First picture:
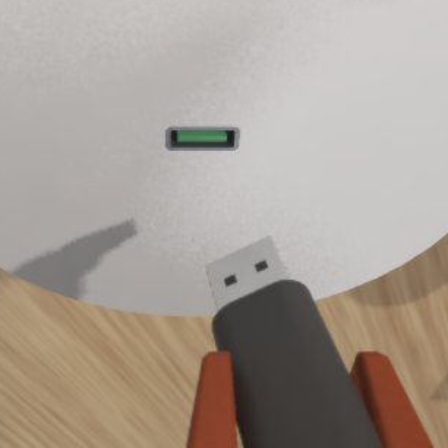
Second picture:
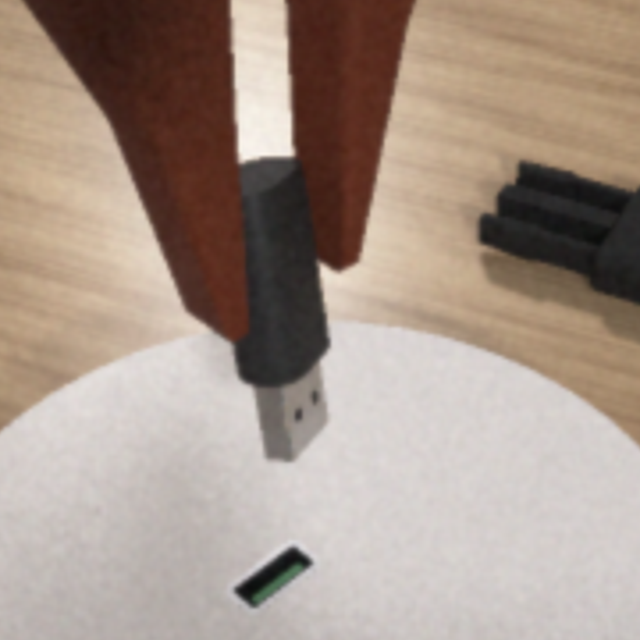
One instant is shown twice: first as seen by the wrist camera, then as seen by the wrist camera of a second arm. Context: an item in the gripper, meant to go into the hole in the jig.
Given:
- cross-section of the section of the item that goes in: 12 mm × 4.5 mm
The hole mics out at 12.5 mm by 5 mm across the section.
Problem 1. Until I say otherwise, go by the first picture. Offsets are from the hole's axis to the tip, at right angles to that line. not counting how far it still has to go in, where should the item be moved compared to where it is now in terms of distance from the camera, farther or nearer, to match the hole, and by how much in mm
nearer, 1.4 mm
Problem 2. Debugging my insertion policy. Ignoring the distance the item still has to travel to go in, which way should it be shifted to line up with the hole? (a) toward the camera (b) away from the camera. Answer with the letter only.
a
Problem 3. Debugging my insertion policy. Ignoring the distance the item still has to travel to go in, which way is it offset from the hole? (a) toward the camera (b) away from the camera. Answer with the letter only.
b
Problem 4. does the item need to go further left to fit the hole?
yes
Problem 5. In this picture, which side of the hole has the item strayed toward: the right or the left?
It has strayed toward the right.
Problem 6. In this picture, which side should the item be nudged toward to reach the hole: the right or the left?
It should be nudged toward the left.
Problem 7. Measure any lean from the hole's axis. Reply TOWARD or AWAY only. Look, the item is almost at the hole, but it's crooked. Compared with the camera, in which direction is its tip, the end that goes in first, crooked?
AWAY
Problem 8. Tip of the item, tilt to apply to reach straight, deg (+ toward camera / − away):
17.0°
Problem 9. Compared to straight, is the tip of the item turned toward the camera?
No
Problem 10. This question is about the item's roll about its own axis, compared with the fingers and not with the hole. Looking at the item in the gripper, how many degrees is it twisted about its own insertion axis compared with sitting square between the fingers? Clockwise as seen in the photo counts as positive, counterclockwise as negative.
-24.3°
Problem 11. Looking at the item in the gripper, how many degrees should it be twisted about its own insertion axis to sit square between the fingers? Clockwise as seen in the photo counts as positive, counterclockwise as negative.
24.3°
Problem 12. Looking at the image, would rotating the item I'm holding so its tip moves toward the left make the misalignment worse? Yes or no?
Yes
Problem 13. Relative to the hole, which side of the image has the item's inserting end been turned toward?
Left
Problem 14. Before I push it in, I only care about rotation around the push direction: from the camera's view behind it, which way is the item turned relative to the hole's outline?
Counterclockwise
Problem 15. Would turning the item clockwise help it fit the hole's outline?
Yes.
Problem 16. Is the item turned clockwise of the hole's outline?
No.
